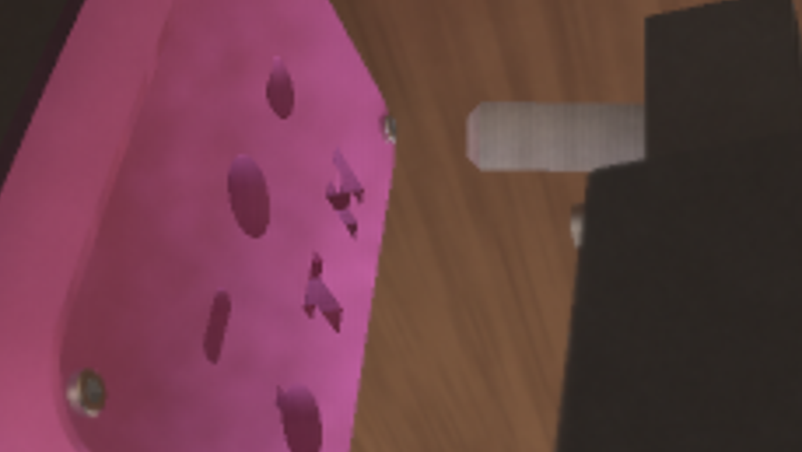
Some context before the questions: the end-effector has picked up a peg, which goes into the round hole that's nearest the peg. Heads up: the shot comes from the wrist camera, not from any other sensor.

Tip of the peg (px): (469, 136)
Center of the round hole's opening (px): (249, 196)
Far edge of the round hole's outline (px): (268, 192)
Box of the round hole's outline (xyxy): [227, 154, 270, 238]
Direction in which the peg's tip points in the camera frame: [-1.00, 0.00, -0.01]
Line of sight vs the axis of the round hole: 62°
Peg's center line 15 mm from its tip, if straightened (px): (590, 111)
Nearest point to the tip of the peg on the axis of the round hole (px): (467, 151)
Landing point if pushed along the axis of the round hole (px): (252, 181)
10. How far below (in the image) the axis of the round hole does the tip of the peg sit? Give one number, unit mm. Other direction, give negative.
-1.7
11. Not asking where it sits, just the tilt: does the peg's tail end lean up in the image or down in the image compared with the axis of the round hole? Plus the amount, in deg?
12° down
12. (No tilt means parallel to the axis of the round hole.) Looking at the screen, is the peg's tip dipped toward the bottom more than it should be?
No
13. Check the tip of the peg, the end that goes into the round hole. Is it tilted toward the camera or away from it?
Toward the camera
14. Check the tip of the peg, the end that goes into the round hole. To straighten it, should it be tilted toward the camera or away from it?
Away from it
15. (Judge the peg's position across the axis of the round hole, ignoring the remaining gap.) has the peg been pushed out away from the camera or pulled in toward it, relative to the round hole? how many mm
pushed out away from the camera, 1.7 mm
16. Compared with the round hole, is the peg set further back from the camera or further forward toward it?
Further back
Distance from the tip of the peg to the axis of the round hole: 2.4 mm
